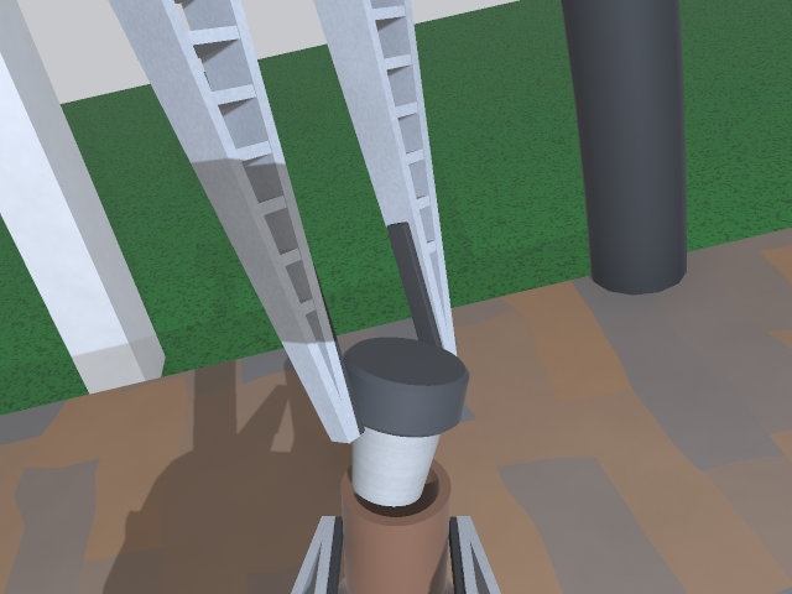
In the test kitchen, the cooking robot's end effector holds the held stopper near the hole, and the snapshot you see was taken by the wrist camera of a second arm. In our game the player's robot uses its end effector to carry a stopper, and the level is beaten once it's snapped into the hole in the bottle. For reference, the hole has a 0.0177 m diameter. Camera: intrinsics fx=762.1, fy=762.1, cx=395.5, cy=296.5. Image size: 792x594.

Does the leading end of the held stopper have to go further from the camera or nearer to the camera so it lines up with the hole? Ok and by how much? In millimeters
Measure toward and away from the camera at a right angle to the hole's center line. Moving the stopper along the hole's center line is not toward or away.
2 mm further

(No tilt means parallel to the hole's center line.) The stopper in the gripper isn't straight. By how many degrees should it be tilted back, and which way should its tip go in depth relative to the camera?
11°, tip away from the camera

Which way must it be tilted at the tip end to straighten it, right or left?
right

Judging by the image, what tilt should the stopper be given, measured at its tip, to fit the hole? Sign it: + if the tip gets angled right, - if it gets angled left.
8°

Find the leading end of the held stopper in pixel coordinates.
(387, 485)

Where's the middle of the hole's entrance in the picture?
(395, 484)

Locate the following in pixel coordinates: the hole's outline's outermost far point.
(395, 455)

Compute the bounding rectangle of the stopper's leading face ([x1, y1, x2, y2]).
[352, 466, 421, 506]

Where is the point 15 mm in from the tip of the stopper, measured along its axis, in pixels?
(397, 418)

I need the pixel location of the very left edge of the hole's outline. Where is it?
(352, 485)

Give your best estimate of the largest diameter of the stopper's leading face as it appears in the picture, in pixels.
71

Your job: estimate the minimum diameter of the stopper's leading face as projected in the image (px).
38

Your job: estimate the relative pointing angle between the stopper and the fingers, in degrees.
24

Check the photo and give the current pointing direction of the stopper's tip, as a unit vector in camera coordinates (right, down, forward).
[-0.14, 0.94, 0.31]

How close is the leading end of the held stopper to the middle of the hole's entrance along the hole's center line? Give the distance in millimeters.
2 mm

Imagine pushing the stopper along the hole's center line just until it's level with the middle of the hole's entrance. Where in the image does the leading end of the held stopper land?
(387, 493)

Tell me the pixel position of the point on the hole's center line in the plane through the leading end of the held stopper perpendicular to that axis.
(395, 476)
